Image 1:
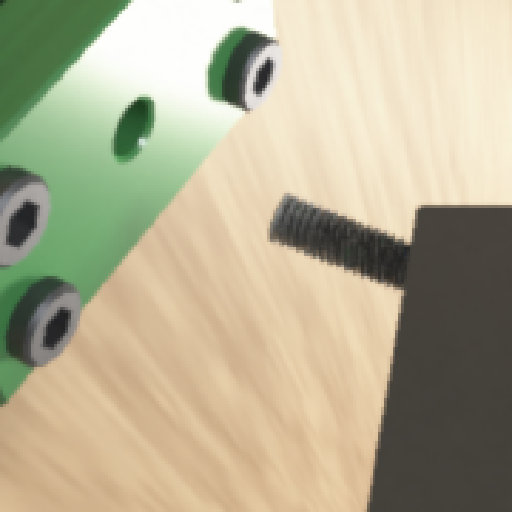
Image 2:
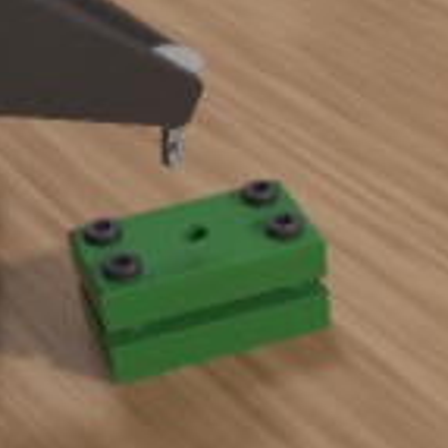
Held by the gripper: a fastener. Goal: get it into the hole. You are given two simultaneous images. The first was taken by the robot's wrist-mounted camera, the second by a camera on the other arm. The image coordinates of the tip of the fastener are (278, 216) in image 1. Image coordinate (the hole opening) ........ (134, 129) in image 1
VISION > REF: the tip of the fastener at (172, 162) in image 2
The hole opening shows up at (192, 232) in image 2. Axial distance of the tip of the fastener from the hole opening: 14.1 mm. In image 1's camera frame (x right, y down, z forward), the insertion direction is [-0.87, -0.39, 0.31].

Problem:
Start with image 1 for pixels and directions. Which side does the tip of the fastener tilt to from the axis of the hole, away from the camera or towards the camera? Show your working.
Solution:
Tip at (278, 216)
10 mm back along its center line: (405, 267)
If it were straight, that would be at (399, 271)
The difference has a component of 5.6 px away from the camera
At about 3.62 px/mm, that's 5.6 / 3.62 = 1.5 mm
Its rear end leans asin(1.5 / 10) = 9° that way, so its tip points towards the camera
=> towards
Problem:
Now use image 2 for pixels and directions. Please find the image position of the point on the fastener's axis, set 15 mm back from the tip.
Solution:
(173, 80)
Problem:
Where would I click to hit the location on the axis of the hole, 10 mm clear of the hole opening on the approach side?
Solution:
(185, 181)
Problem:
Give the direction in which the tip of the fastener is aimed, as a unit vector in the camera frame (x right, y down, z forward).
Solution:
[-0.09, 0.69, 0.72]
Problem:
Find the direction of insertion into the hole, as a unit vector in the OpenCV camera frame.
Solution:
[0.06, 0.73, 0.68]
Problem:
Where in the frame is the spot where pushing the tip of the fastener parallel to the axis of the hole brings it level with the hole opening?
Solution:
(182, 235)
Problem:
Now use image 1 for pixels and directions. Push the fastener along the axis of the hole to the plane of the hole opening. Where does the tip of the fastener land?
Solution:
(120, 145)
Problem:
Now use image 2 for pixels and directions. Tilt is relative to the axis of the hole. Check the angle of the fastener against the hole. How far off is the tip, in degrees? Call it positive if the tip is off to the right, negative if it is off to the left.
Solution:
-8°
